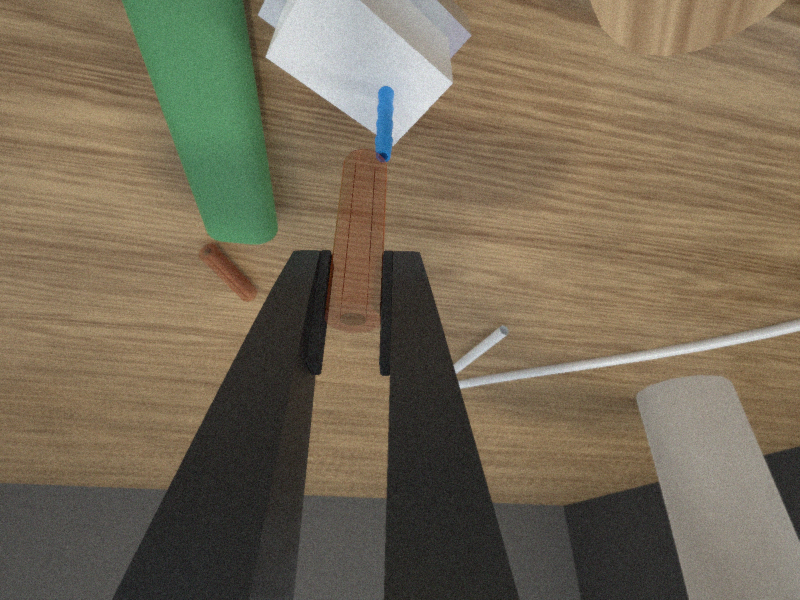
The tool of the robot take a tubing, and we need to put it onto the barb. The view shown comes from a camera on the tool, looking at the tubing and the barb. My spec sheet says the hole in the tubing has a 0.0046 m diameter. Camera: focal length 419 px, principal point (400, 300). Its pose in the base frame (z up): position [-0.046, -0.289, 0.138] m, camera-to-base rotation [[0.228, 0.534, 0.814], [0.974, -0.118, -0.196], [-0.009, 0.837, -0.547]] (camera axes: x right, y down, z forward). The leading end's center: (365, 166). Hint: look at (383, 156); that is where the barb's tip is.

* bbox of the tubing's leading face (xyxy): [343, 148, 387, 183]
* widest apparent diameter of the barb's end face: 14 px
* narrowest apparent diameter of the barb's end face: 12 px
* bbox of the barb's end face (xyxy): [375, 150, 390, 162]
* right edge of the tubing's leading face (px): (387, 168)
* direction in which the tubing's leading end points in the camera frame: [0.01, -0.84, 0.55]
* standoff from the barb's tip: 0.0019 m
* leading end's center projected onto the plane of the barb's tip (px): (365, 160)
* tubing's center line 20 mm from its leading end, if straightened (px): (360, 233)
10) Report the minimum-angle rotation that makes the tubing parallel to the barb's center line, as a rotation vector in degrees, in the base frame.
[0, 0, 0]
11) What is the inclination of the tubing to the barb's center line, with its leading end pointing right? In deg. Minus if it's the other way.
0
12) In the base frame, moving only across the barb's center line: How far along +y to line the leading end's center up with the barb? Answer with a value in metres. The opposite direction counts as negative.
0.0041
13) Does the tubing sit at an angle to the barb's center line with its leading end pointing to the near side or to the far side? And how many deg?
0°
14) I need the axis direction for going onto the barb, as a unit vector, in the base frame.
[0.00, 0.00, -1.00]
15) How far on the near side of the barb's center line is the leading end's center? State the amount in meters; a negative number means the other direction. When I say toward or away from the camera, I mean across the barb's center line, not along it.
-0.0016
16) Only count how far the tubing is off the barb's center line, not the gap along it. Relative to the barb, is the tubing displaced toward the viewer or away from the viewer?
Away from the viewer
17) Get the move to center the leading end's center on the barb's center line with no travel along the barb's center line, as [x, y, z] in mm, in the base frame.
[-0.3, 4.1, 0.0]
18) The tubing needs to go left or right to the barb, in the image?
Right
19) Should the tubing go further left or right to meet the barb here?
right
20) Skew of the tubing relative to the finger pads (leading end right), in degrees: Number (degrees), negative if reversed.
0
